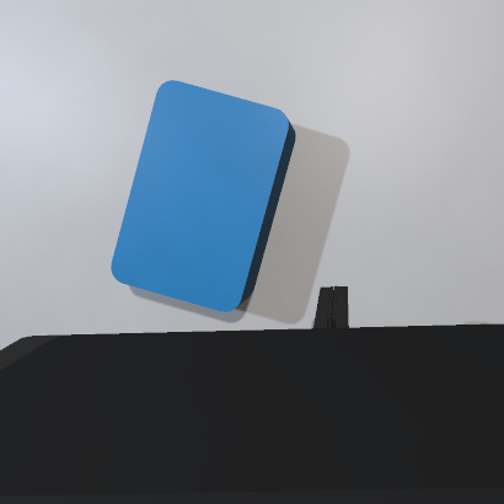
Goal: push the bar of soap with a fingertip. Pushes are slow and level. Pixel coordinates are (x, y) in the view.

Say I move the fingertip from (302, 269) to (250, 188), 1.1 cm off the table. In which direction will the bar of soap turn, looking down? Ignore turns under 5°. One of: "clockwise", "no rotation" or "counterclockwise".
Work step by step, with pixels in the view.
In the view, it goes mostly up.
The center of mass is at (208, 198).
The push's line passes right of the center of mass.
Pushing up, right of the center of mass, turns it counterclockwise.
Answer: counterclockwise
